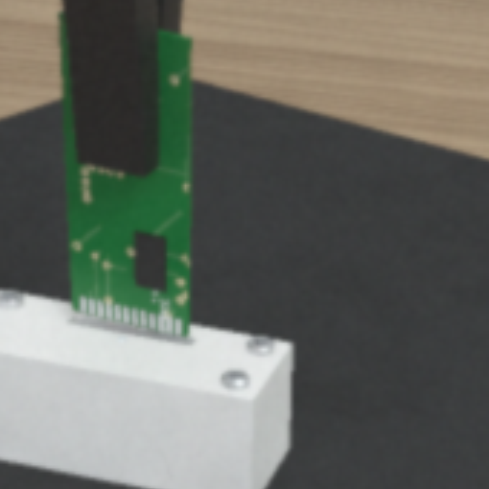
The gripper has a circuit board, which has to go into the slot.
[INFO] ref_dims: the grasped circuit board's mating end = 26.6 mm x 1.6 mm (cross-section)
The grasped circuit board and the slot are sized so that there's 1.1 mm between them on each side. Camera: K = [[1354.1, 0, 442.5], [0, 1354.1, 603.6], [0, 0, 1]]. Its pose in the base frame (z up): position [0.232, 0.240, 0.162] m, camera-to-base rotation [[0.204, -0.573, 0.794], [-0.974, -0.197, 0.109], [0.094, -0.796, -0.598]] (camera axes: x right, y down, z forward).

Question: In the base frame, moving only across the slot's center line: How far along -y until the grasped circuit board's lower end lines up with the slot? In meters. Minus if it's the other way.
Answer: 0.0001

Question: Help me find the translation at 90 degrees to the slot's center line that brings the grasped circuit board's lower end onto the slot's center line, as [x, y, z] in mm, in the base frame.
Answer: [-0.3, -0.1, 0.0]

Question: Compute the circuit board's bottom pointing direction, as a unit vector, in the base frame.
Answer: [0.01, 0.03, -1.00]
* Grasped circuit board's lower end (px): (131, 323)
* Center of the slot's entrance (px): (131, 330)
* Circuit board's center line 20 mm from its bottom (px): (129, 236)
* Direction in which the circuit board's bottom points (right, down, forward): [-0.12, 0.78, 0.61]
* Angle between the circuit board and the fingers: 0 degrees
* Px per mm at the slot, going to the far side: 2.1
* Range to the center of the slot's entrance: 30.9 cm
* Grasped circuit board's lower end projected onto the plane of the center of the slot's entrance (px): (131, 329)
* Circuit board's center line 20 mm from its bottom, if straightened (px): (126, 235)
